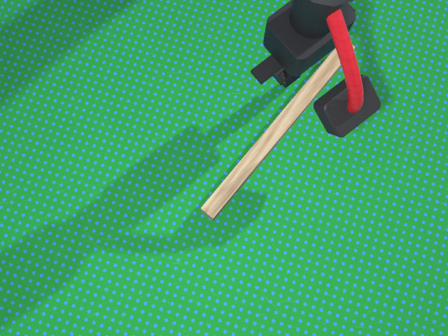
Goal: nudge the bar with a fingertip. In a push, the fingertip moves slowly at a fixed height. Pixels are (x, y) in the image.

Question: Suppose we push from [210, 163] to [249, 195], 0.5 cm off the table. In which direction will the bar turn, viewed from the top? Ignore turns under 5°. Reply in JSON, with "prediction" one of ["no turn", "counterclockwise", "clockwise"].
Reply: {"prediction": "counterclockwise"}
